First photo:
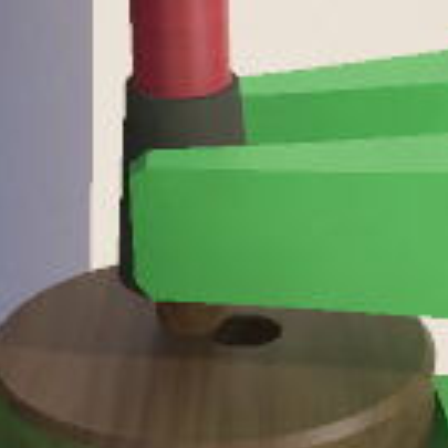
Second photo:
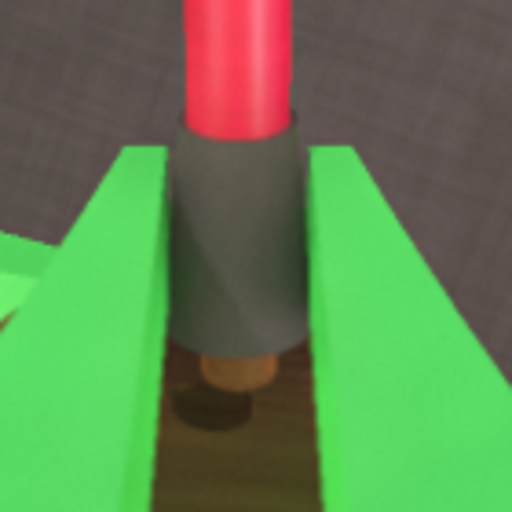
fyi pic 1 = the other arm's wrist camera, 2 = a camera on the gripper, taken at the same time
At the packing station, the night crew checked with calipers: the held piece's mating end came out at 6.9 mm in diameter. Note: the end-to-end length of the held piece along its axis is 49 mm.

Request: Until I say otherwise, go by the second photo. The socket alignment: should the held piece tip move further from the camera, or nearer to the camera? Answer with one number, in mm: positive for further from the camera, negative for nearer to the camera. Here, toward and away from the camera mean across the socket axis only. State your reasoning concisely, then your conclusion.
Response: The second photo: tip at [238, 370], socket at [212, 404]
The first photo: tip at [191, 318], socket at [242, 329]
Let g be the gap along the axis, d the offset away from the second photo's camera, and s the offset to the right in the second photo
s ≈ 2.1 mm
In the second photo it looks 3.3 mm out along the axis: 0.83 g + 0.56 d = 3.3
In the first photo it looks -5.2 mm across the axis (right is positive): -1.0 d - 0.01 s = -5.2
Solving: g = 0.5 mm, d = 5.2 mm
So: -5.2

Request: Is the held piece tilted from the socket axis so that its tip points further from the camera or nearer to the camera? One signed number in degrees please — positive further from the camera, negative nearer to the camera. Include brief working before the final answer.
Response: If it were straight, the held piece would be seen about 57° from end-on
It's seen about 57° from end-on
Its rear end leans 57 - 57 = 0°
So: 0

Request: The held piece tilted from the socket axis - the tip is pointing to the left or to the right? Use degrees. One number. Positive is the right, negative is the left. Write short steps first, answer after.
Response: Tip at [238, 370]
30 mm back along its center line: [237, 70]
If it were straight, that would be at [267, 73]
The difference has a component of 29.7 px to the left
At about 11.44 px/mm, that's 29.7 / 11.44 = 2.6 mm
Its rear end leans asin(2.6 / 30) = 5° that way, so its tip points to the right
So: 5

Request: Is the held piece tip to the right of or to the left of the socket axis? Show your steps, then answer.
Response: Tip at [238, 370], socket at [212, 404]
Gap along the axis ≈ 0.4 mm
Pushed straight in, it lands at [237, 374]
Its miss has a component of 22.7 px to the right
Scale that way ≈ 10.9 px/mm
Offset = 22.7 / 10.9 = 2.1 mm
So: right

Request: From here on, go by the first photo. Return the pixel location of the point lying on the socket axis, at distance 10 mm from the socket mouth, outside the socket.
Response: [241, 236]

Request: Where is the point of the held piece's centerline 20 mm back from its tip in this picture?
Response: [184, 135]

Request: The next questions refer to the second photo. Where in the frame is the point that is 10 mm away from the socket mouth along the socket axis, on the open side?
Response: [221, 307]

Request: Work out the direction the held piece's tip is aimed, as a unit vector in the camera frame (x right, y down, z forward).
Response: [0.00, 0.96, 0.29]

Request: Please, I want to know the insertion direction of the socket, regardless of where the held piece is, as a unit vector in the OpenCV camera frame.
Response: [-0.08, 0.95, 0.30]

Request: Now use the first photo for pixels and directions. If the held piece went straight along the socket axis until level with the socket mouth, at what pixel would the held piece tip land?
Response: [191, 321]

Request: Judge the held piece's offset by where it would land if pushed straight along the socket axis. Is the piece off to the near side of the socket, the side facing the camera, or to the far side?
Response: far
